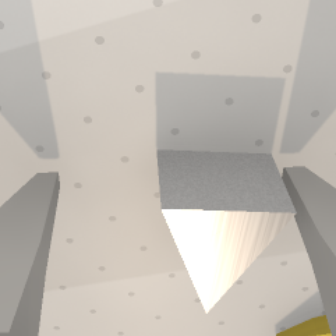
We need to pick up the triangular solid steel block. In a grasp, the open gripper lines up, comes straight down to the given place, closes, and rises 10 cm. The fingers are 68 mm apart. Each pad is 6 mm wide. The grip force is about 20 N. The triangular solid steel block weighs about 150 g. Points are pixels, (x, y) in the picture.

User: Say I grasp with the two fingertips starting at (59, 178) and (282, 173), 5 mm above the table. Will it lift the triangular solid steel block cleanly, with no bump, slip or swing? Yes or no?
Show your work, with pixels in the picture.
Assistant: Way in: clear.
The fingers overlap it by 18 mm from their tips.
Width at the pads: 34 mm
Once gripped, the pads press on it about 5° from head-on.
Weight: about 150 g
Center of mass: (213, 215), 10 mm horizontally from the middle of where it's gripped
The pads can hold that.
Answer: Yes
